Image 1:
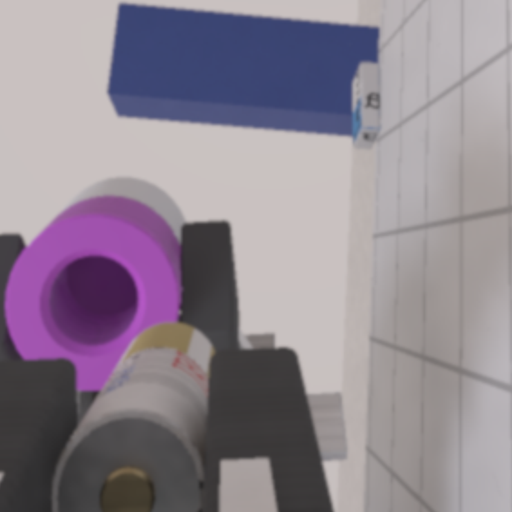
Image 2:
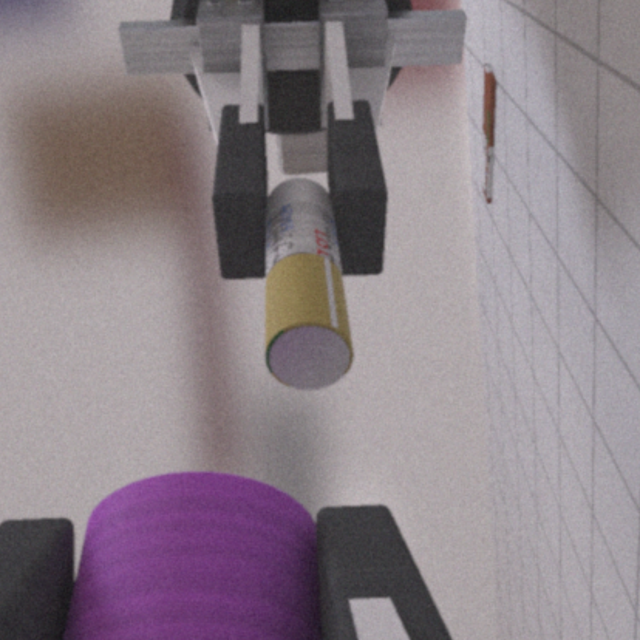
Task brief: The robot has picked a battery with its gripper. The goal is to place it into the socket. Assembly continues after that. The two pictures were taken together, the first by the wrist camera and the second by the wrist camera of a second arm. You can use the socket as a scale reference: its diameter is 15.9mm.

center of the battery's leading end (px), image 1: (170, 373)
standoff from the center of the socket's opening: 27.6 mm
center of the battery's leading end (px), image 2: (309, 358)
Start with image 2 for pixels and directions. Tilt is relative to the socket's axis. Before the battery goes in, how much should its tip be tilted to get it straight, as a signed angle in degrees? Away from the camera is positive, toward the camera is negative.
+8°
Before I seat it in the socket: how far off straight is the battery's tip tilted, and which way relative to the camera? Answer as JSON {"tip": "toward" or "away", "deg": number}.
{"tip": "toward", "deg": 8}
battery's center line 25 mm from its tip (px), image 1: (154, 419)
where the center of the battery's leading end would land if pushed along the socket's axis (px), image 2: (317, 520)
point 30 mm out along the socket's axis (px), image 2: (216, 361)
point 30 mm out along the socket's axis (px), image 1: (61, 364)
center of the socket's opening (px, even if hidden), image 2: (203, 535)
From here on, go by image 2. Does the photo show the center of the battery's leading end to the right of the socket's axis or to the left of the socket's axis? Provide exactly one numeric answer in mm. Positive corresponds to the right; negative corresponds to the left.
+15.1
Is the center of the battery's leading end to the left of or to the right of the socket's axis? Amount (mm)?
15.1 mm right
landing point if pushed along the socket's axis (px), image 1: (179, 315)
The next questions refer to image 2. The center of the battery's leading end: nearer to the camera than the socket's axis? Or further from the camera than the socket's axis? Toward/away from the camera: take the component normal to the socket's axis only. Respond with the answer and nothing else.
nearer
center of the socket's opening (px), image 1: (92, 302)
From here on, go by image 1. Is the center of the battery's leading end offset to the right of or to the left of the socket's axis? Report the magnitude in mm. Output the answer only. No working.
15.3 mm right
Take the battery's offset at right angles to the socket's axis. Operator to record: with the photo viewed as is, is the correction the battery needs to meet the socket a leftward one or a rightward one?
Leftward
